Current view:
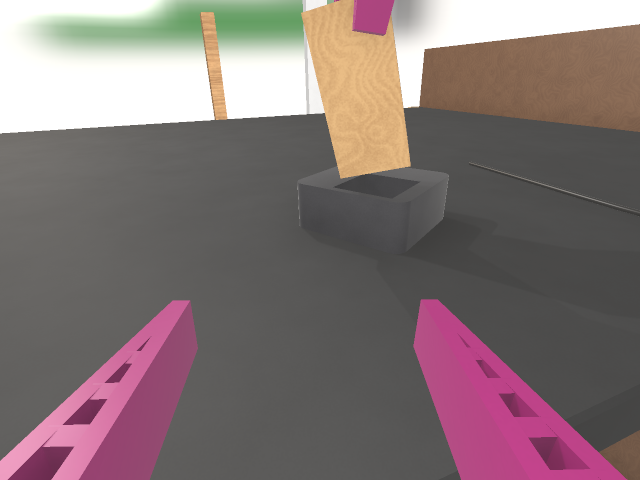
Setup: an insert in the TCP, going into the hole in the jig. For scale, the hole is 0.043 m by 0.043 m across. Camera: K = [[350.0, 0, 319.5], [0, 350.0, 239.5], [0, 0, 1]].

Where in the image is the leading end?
(376, 160)

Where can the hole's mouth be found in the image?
(377, 184)

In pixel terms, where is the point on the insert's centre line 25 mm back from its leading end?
(369, 121)

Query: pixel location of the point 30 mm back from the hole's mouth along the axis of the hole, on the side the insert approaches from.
(379, 138)

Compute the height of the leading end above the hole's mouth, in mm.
17.2 mm

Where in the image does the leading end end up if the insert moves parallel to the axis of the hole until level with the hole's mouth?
(374, 186)

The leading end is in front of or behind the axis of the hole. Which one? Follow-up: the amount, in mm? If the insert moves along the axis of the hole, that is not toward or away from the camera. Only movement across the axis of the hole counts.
Unclear from this view: somewhere between 10.0 mm in front and 1.0 mm behind. A closer look or another angle would help.

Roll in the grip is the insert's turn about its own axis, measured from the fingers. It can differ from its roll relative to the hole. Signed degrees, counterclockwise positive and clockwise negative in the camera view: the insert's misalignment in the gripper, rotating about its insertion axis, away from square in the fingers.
-20°

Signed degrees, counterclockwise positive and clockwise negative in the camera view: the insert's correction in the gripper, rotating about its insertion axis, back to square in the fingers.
20°

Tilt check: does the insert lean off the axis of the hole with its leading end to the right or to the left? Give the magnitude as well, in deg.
right, 12°

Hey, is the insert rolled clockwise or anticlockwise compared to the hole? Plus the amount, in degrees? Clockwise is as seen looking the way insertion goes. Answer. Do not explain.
anticlockwise, 26°

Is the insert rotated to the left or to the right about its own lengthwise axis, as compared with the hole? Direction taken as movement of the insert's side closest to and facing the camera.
right

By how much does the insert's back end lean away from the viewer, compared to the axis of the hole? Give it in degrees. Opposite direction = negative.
-7

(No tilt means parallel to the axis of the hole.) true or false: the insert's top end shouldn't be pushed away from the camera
false

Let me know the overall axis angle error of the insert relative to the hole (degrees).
14°
